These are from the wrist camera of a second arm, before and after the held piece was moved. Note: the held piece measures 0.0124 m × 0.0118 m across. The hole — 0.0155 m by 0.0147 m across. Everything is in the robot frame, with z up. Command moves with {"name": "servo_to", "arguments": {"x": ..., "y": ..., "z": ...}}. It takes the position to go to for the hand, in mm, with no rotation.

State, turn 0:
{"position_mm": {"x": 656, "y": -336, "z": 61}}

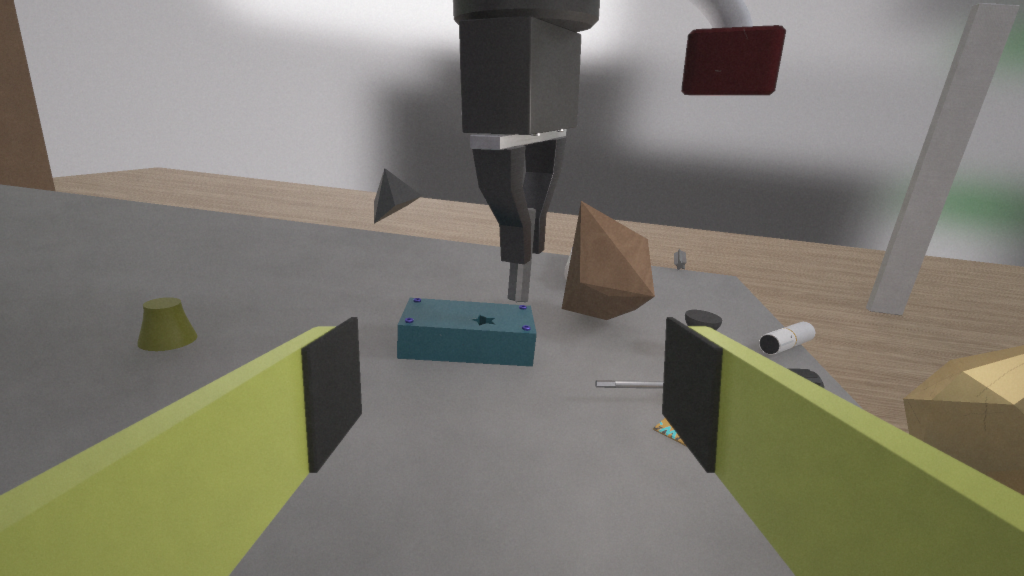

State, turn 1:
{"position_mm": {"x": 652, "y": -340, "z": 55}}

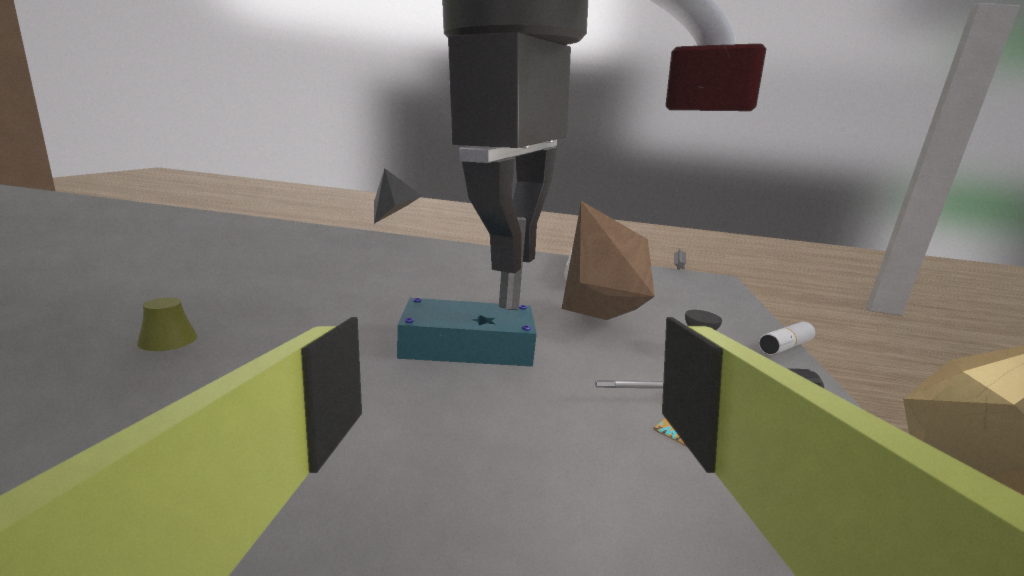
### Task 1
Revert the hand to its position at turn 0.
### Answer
{"name": "servo_to", "arguments": {"x": 656, "y": -336, "z": 61}}
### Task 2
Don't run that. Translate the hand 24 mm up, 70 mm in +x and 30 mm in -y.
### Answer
{"name": "servo_to", "arguments": {"x": 722, "y": -370, "z": 79}}
